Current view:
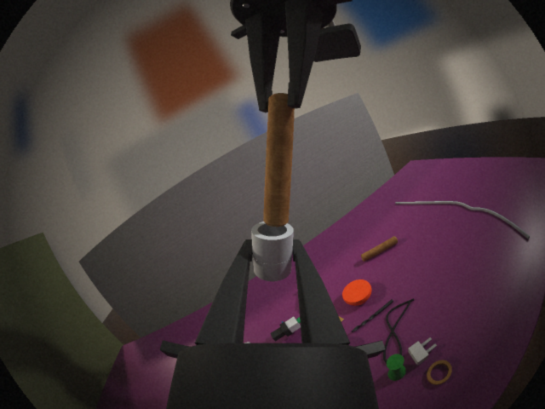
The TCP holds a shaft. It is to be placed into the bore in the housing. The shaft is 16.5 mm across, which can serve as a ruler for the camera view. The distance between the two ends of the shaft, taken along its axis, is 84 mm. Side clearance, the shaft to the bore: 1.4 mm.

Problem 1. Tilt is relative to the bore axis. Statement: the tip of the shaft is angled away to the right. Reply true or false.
false
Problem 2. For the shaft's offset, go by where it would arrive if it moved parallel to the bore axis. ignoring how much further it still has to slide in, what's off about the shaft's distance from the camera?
it's too far
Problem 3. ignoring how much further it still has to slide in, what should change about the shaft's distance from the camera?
make it closer
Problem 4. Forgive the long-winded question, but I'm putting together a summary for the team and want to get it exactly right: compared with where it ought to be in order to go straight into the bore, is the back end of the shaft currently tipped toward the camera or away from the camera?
Away
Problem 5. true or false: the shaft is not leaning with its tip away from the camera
true
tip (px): [275, 223]
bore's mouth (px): [272, 229]
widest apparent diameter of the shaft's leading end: 19 px
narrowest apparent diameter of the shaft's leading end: 6 px
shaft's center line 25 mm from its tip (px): [277, 186]
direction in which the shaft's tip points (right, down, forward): [-0.05, 0.98, 0.21]
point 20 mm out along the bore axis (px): [272, 200]
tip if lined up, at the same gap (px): [272, 225]
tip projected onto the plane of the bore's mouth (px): [275, 227]
